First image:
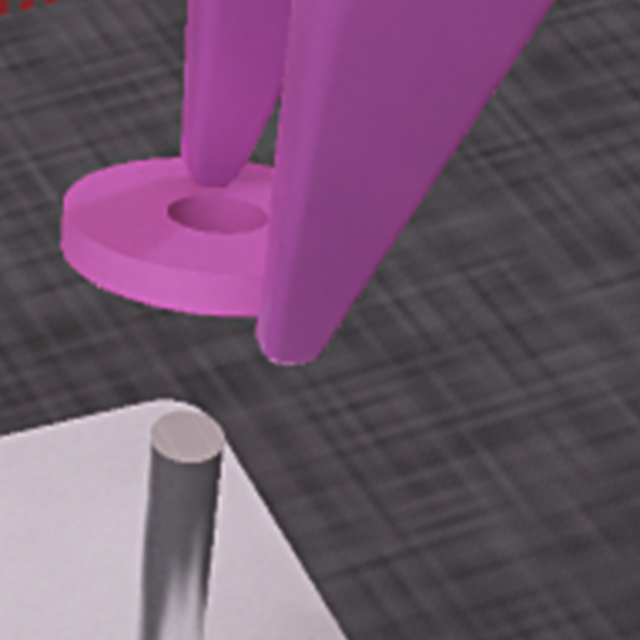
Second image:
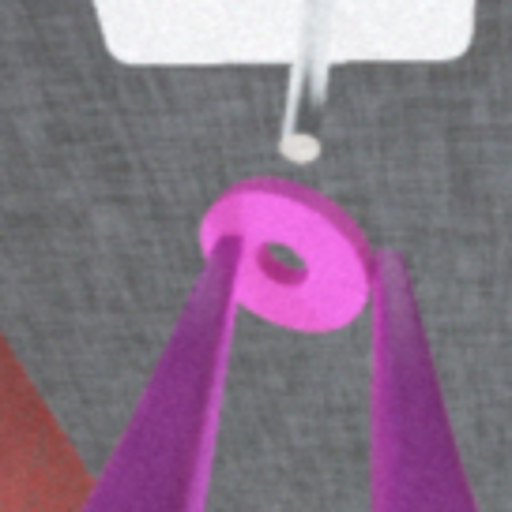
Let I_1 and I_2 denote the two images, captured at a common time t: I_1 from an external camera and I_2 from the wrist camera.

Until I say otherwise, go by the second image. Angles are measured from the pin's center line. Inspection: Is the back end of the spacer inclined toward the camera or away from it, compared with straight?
The back end is inclined 5° toward the camera.

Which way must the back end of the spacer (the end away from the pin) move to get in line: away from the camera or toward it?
Away from the camera

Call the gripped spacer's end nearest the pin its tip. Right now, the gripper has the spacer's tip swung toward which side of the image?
Right

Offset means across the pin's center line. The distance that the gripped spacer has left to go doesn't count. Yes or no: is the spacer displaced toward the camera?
Yes

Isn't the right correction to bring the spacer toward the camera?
No

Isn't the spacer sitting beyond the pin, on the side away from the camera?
No
